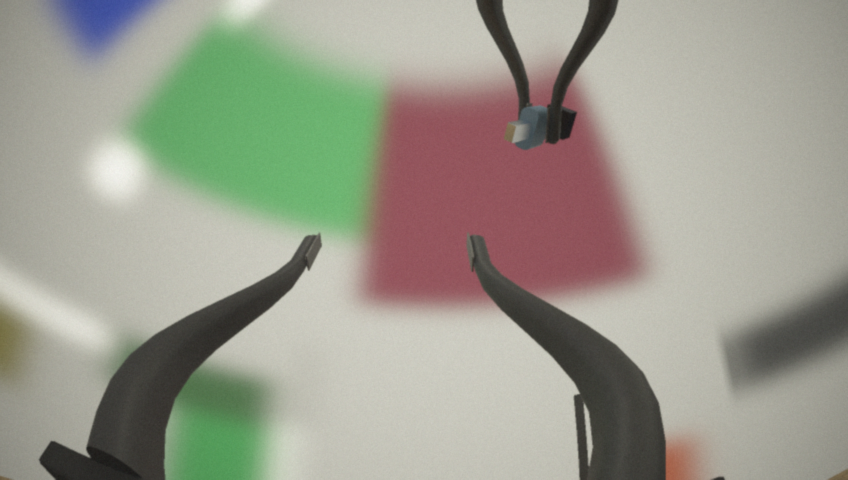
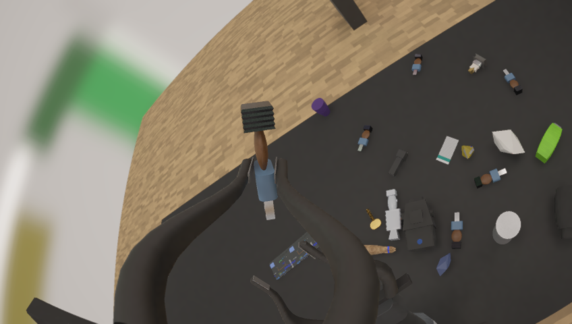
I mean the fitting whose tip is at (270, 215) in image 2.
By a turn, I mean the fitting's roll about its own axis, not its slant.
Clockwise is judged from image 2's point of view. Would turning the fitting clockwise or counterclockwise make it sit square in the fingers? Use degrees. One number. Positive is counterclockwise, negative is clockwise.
-11
